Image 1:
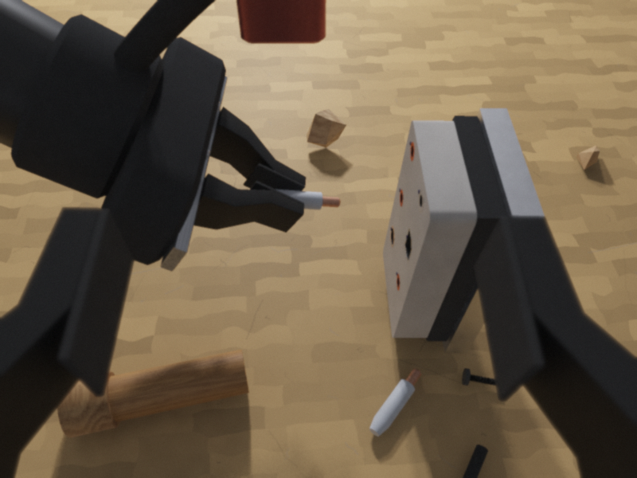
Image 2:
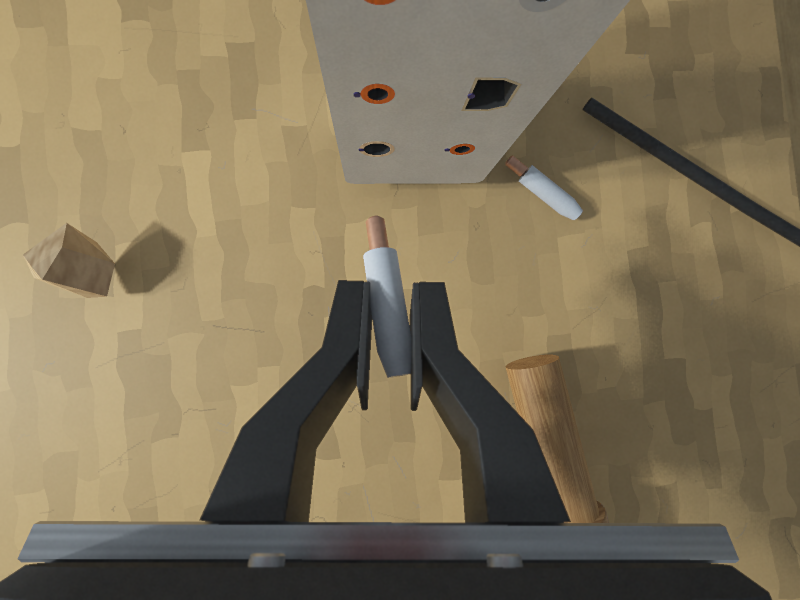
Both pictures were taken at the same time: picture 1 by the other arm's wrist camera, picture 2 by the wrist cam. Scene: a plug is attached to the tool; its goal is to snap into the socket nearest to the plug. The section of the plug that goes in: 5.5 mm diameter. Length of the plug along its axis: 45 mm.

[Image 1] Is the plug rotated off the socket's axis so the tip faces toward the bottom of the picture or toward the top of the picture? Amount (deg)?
down, 3.3°
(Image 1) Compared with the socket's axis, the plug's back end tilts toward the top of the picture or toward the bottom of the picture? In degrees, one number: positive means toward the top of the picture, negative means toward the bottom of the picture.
3.3
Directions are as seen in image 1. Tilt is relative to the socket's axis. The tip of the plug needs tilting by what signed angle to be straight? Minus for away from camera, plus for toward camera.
+13.9°
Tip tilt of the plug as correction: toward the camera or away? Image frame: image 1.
As correction, the tip should be tilted 13.9° toward the camera.
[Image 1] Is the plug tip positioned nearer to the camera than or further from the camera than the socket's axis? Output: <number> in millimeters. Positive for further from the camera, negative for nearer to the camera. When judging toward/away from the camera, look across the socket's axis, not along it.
5.7
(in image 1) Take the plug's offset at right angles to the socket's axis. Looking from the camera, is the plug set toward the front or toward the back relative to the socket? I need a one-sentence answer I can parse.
It is set toward the back.
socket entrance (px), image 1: x=401, y=198
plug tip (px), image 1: x=339, y=202
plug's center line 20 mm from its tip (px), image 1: x=304, y=200
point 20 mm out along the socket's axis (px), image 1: x=364, y=197
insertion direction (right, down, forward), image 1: [1.00, 0.00, 0.04]
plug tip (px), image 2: x=374, y=218
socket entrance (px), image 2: x=377, y=94
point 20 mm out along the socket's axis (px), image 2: x=379, y=166
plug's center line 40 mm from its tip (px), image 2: x=396, y=357
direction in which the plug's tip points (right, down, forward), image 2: [-0.16, -0.96, 0.24]
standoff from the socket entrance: 32.9 mm
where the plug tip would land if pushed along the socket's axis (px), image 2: x=371, y=106
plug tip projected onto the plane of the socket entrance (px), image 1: x=399, y=202
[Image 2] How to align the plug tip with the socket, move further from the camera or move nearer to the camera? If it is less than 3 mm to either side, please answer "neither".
nearer
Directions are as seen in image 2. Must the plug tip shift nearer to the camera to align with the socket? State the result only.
yes
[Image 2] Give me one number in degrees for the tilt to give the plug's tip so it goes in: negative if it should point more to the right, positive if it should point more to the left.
-6.7°
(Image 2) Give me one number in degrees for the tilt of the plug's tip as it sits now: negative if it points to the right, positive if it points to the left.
+6.7°
